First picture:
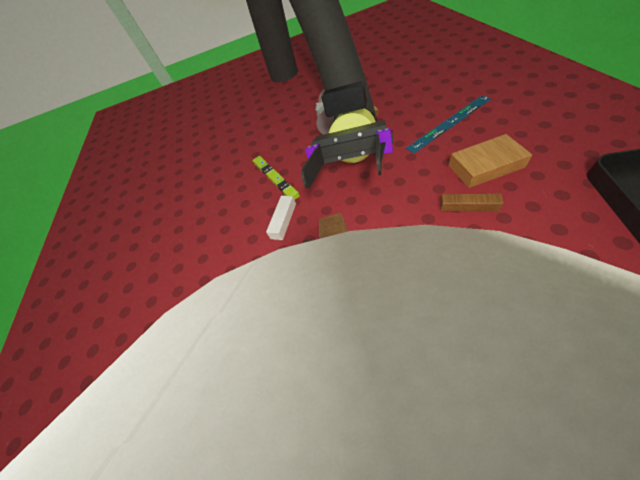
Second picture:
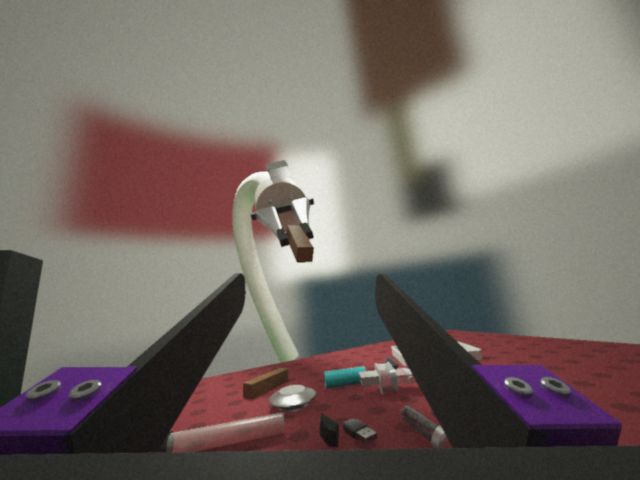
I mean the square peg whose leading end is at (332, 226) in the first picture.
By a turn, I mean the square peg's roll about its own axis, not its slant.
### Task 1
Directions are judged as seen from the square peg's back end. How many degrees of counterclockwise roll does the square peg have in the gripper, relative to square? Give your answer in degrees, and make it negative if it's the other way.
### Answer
17
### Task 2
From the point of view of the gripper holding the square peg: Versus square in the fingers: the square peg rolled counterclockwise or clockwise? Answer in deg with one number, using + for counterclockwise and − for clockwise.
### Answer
17
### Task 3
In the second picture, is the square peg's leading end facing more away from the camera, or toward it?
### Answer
Toward
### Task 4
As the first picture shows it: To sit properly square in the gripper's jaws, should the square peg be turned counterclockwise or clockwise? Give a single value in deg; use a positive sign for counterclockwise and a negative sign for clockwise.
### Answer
-17
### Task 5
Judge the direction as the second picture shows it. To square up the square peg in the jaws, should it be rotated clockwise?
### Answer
No
